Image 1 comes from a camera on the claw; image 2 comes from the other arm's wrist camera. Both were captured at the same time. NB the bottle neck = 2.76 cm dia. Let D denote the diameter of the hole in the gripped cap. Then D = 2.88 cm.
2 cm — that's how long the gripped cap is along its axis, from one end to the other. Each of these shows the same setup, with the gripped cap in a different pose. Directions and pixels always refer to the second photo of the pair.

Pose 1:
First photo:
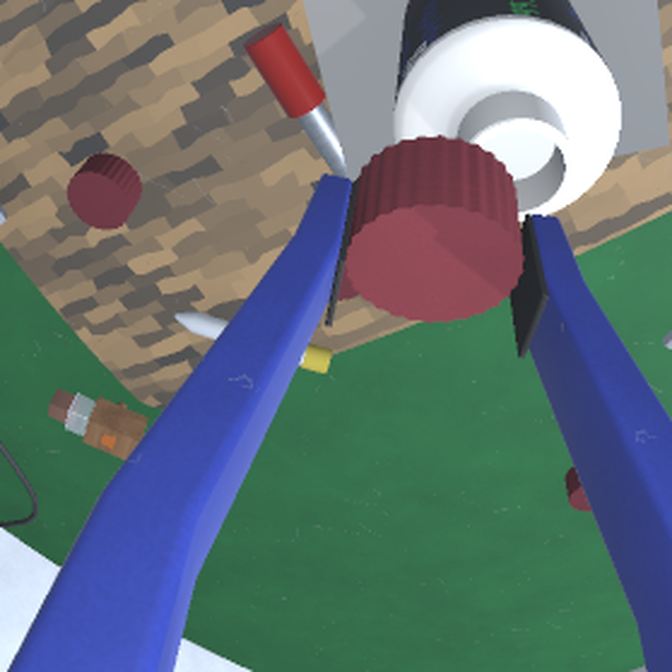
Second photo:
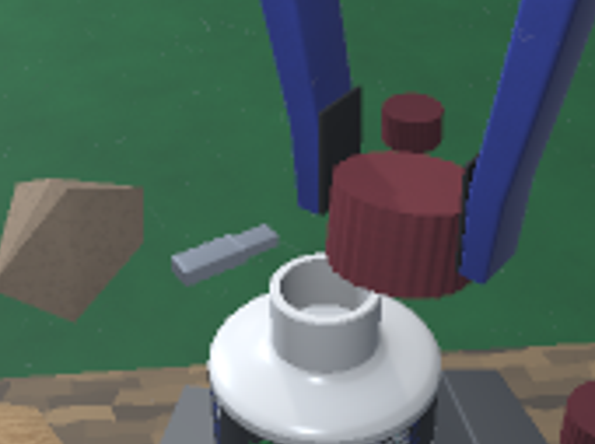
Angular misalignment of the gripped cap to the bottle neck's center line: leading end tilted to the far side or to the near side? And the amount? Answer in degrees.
Near side, 10 degrees

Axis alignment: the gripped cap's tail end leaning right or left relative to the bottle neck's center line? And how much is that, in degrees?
Right, 5 degrees

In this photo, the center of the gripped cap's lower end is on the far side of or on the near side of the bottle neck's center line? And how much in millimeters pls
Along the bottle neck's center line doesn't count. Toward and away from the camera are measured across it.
Near side, 8.6 mm

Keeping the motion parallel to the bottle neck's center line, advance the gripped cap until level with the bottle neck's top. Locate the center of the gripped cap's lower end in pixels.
(397, 312)

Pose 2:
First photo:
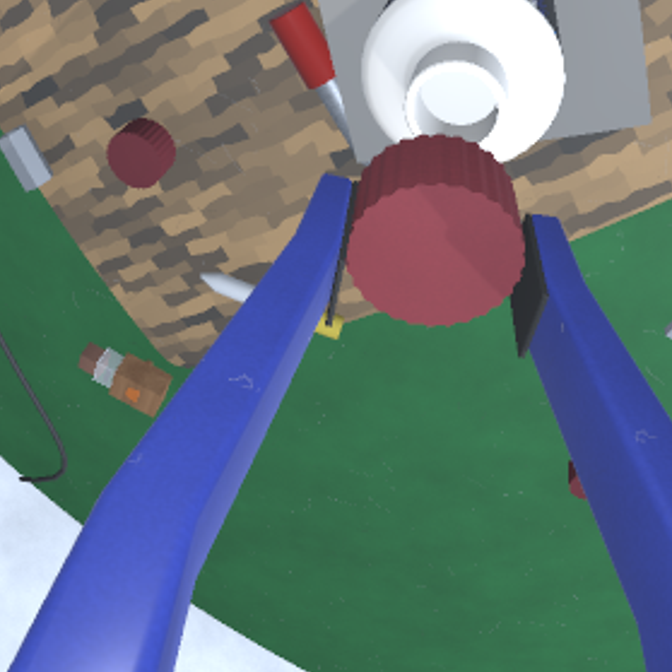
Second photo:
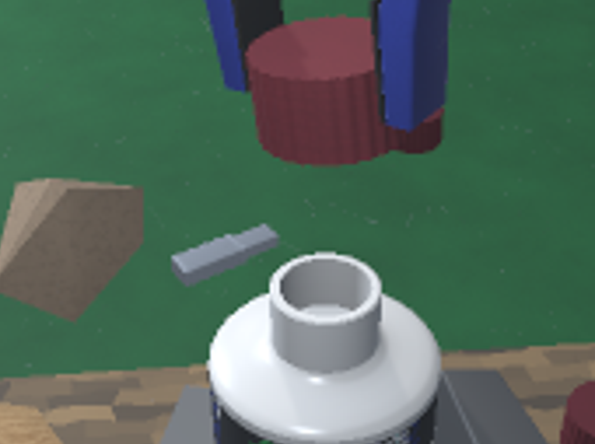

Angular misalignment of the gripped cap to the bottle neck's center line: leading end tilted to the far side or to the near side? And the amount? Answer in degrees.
Near side, 4 degrees

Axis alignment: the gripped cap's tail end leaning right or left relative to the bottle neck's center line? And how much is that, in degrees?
Left, 5 degrees

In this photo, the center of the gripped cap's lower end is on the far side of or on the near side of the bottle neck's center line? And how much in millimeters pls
Far side, 2.8 mm

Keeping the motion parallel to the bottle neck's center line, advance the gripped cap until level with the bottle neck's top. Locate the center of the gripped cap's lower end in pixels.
(334, 279)
